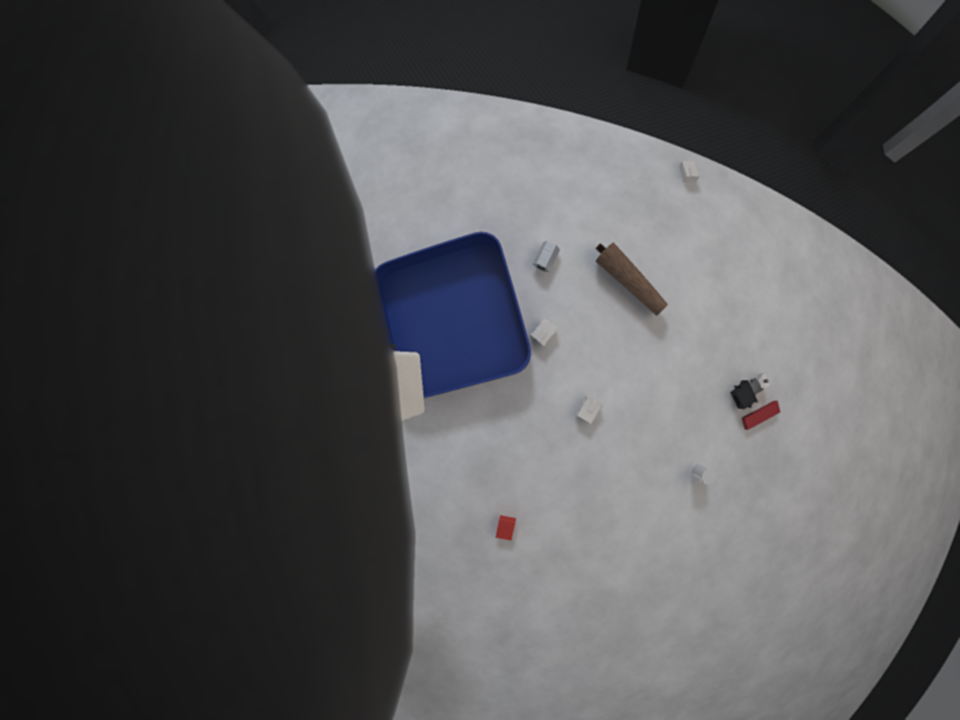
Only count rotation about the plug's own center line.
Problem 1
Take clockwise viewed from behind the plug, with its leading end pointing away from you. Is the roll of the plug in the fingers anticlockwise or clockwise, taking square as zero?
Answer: Anticlockwise
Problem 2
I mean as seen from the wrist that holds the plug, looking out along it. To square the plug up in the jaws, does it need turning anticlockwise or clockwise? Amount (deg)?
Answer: Clockwise, 5°
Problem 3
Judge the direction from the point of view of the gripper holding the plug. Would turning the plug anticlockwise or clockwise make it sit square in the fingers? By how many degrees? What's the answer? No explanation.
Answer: Clockwise, 5°
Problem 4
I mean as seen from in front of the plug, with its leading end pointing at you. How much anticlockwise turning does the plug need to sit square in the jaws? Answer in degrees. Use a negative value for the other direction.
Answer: 5
